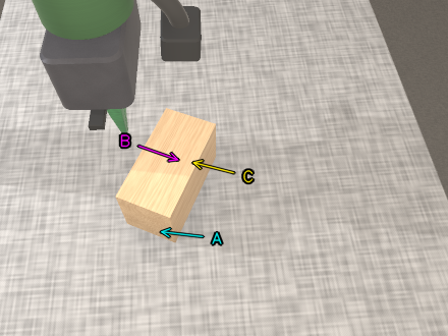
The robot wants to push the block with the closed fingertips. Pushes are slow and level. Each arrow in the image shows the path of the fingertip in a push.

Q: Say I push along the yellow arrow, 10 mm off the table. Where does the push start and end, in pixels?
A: From (233, 172) to (193, 162)

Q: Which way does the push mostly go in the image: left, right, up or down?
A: left

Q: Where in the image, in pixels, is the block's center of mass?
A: (170, 174)

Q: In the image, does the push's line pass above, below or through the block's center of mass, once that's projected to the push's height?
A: Above it

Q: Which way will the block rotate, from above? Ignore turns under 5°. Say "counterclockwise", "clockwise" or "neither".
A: counterclockwise
